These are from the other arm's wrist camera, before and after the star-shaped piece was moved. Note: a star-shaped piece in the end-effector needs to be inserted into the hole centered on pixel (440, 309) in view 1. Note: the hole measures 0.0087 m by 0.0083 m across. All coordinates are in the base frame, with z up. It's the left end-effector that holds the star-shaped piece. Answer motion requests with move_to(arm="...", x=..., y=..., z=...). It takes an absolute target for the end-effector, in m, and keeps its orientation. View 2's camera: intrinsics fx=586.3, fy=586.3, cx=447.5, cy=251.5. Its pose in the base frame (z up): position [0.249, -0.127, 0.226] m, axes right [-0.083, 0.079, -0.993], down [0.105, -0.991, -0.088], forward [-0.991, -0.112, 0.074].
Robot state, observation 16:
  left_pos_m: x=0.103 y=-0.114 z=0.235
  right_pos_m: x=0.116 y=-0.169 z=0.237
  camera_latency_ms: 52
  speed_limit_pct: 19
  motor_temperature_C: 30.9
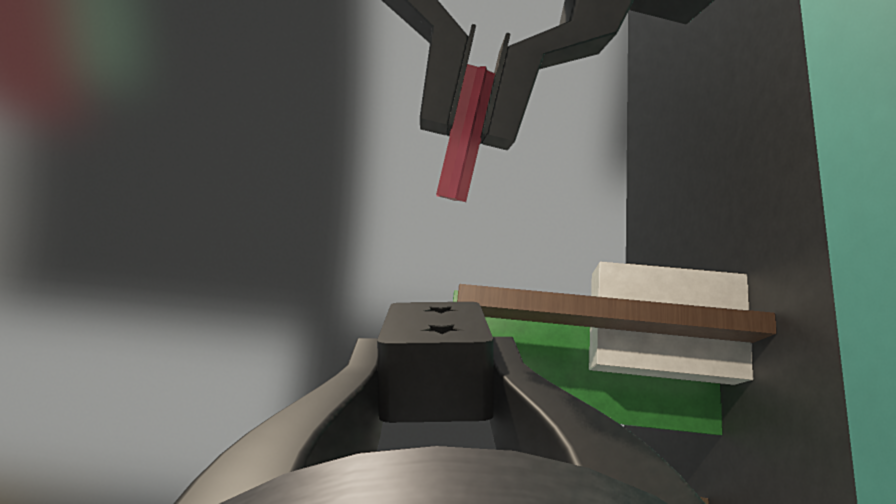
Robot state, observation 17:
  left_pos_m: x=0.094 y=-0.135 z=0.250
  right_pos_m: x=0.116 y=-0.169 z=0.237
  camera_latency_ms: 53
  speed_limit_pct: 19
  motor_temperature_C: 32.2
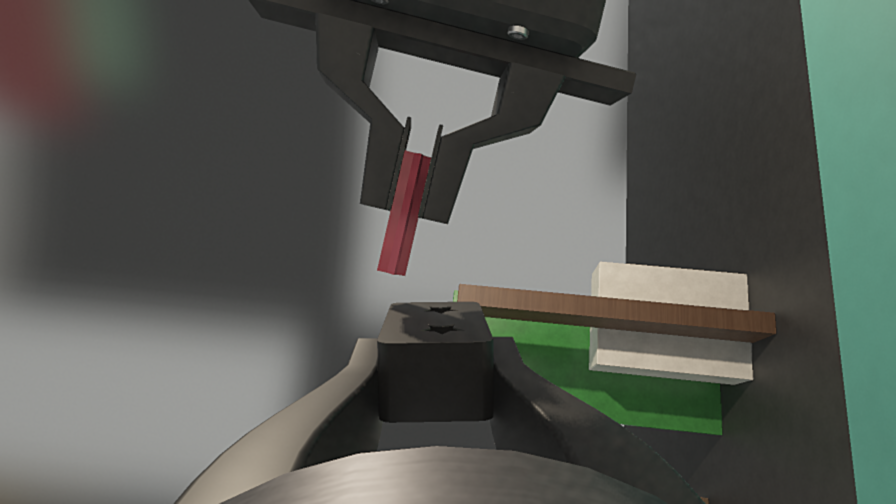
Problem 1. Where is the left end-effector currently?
x=0.094 y=-0.135 z=0.250
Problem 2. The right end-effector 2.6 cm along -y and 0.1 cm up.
move_to(arm="right", x=0.116, y=-0.195, z=0.238)
